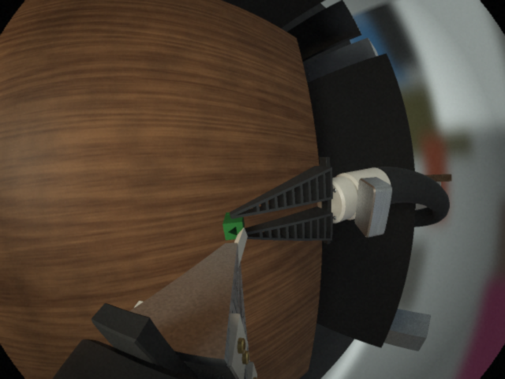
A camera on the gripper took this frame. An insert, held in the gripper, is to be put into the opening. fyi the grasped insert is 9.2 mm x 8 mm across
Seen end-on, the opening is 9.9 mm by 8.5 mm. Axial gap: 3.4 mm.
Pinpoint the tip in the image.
(243, 232)

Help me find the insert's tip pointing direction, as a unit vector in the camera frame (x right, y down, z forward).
[0.08, -0.12, 0.99]

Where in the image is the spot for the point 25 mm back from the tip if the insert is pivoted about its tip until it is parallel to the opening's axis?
(243, 246)

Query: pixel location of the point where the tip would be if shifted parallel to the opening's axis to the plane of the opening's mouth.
(243, 231)

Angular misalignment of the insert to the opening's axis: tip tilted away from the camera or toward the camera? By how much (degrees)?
away, 4 deg

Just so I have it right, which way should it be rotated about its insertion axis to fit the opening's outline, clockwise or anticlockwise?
Clockwise

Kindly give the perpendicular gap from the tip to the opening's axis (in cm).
0.86 cm
